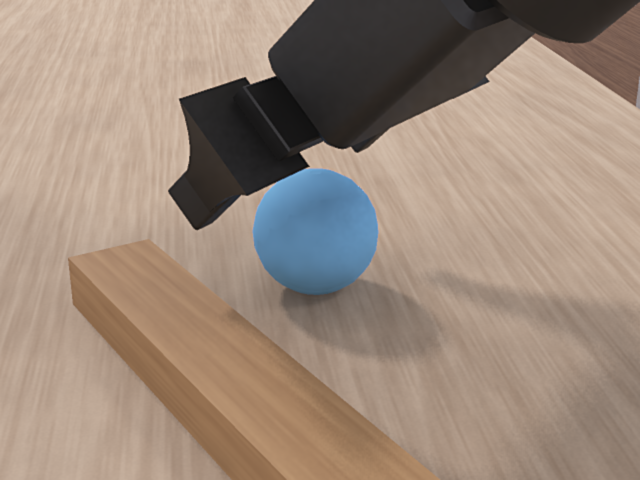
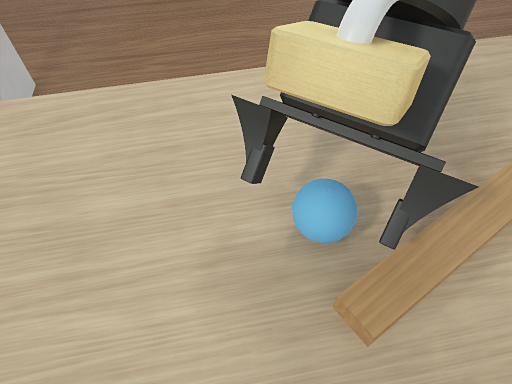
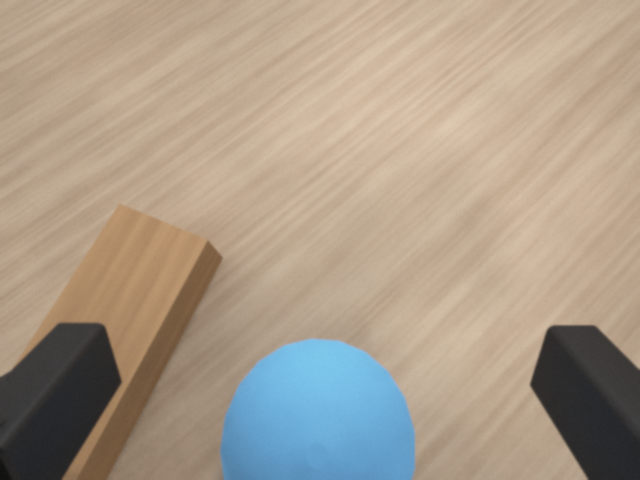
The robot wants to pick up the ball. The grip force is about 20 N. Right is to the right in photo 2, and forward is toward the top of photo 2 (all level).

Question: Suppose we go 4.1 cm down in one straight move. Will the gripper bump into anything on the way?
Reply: Yes.
